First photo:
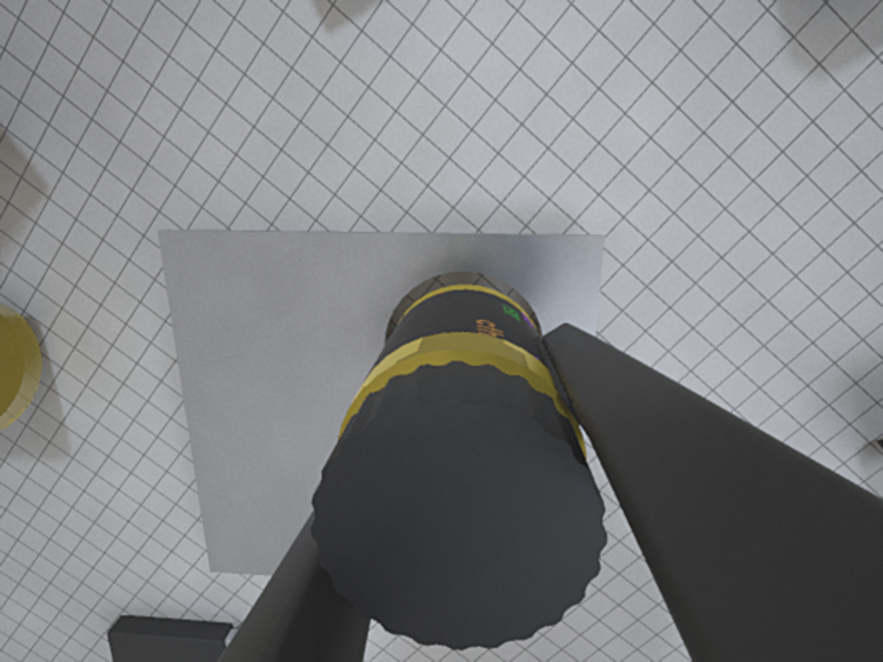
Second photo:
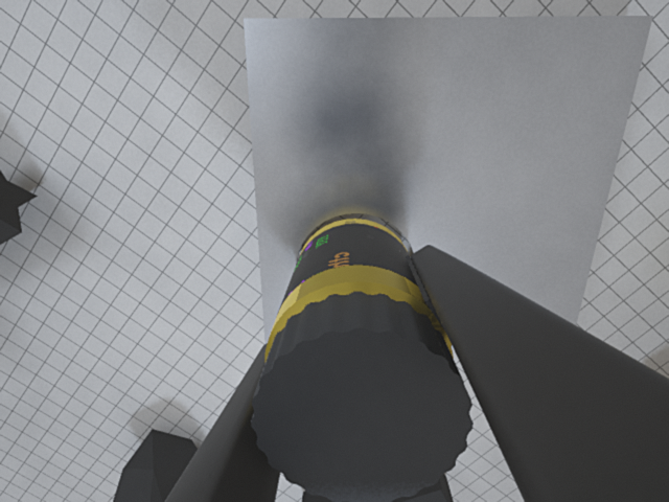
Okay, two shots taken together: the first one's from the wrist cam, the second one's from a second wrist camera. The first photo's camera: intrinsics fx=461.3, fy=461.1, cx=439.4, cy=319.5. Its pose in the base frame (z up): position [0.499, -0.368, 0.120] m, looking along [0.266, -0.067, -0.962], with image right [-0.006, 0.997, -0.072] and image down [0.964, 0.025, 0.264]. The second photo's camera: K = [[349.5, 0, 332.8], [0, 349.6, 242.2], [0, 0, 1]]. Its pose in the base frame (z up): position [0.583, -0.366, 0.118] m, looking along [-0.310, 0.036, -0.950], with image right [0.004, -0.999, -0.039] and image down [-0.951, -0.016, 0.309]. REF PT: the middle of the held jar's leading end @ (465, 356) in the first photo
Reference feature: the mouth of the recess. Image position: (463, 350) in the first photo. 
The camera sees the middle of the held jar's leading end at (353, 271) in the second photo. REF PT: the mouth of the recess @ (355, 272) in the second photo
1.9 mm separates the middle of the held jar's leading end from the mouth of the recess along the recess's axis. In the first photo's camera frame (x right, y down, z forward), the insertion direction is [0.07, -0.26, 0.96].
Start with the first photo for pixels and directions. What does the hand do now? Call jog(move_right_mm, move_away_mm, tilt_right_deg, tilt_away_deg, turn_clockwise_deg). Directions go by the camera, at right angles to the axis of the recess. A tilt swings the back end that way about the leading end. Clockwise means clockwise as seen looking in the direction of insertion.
jog(-0.7, -0.8, 0, 0, 0)
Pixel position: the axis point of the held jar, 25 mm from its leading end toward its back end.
(463, 399)
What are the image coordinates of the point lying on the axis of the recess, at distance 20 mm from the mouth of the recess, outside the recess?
(460, 381)
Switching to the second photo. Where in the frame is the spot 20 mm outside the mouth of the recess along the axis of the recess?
(357, 299)
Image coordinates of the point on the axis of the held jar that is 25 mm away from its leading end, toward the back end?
(355, 309)
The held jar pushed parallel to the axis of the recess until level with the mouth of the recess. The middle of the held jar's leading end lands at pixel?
(353, 269)
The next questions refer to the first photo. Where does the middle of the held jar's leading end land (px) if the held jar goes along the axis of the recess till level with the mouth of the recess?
(465, 353)
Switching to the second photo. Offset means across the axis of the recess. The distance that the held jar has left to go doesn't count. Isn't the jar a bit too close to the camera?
Yes
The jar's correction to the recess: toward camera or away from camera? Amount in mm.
Away from camera, 0.9 mm.
